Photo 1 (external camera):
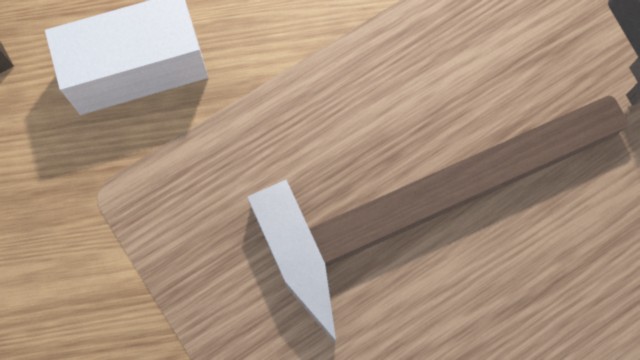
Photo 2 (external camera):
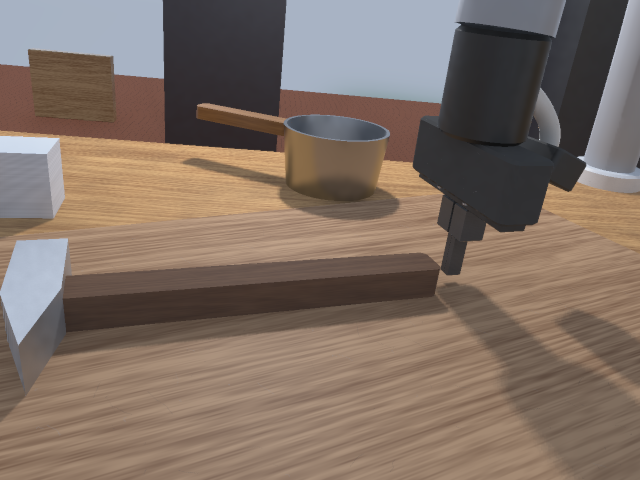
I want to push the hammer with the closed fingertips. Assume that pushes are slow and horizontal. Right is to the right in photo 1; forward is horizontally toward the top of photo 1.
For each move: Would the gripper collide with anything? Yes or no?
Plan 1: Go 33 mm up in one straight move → No
